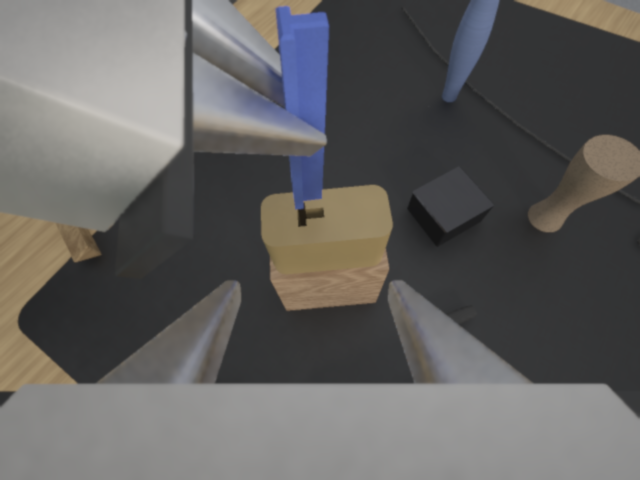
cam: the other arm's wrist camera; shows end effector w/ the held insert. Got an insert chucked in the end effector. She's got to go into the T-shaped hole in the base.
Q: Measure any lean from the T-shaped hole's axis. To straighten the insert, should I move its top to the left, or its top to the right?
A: Top to the left
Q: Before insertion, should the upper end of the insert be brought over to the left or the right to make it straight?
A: left
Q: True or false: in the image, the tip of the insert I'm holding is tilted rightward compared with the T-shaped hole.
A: False
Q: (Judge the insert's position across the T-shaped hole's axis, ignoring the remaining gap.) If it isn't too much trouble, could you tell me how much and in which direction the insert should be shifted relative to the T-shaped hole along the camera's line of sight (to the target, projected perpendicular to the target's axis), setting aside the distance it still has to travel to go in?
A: 2 mm toward the camera
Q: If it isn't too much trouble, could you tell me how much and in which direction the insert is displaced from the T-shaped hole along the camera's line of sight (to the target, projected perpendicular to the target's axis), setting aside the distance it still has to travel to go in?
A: 2 mm away from the camera
